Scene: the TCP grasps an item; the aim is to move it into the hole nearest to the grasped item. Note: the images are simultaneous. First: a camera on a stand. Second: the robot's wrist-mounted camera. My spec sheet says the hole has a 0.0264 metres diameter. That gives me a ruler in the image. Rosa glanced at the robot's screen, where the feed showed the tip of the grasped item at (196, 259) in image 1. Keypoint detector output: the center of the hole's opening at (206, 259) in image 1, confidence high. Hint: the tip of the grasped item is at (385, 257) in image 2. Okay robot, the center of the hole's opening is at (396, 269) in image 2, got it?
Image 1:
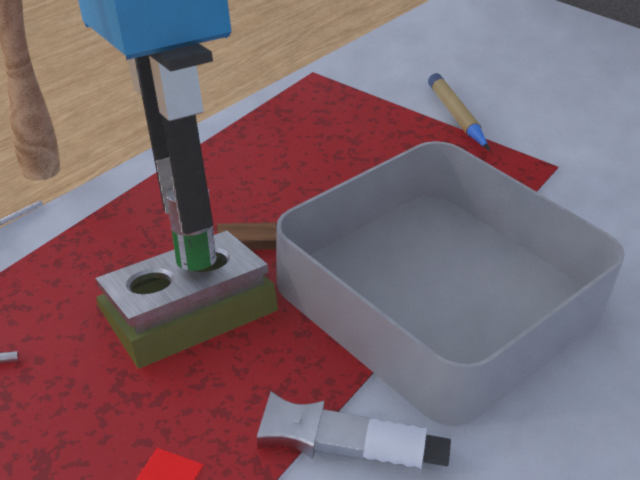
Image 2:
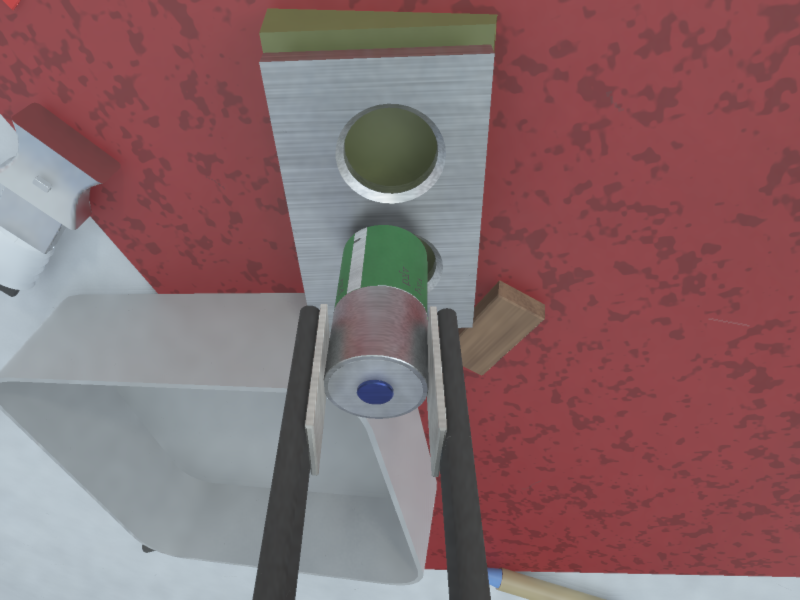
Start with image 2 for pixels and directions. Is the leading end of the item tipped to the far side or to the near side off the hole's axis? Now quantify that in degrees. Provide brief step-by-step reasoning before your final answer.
Leading end at (385, 257)
50 mm back along its center line: (375, 390)
If it were straight, that would be at (383, 387)
The difference has a component of 3.2 px to the far side
At about 2.54 px/mm, that's 3.2 / 2.54 = 1.3 mm
Its back end leans asin(1.3 / 50) = 1° that way, so its leading end points to the near side
Answer: 1° to the near side

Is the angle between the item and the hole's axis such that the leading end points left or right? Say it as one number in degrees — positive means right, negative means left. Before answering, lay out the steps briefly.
Leading end at (385, 257)
50 mm back along its center line: (375, 390)
If it were straight, that would be at (383, 387)
The difference has a component of 8.2 px left
At about 4.08 px/mm, that's 8.2 / 4.08 = 2.0 mm
Its back end leans asin(2.0 / 50) = 2° that way, so its leading end points right
Answer: 2

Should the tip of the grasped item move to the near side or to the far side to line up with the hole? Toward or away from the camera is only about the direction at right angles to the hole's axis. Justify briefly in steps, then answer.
Image 2: leading end at (385, 257), hole at (396, 269)
Image 1: leading end at (196, 259), hole at (206, 259)
Let g be the gap along the axis, d the offset away from image 2's camera, and s the offset to the right in image 2
s ≈ -3.5 mm
In image 2 it looks -3.5 mm out along the axis: 0.64 g + 0.76 d + 0.01 s = -3.5
In image 1 it looks -6.8 mm across the axis (right is positive): 0.95 d - 0.33 s = -6.8
Solving: g = 4.5 mm, d = -8.4 mm
Answer: far side
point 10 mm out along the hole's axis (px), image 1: (204, 246)
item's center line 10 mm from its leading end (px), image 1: (194, 246)
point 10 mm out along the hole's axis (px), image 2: (396, 289)
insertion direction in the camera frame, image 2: [-0.01, -0.69, 0.73]
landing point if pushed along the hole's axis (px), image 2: (385, 248)
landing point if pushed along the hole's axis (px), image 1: (197, 265)
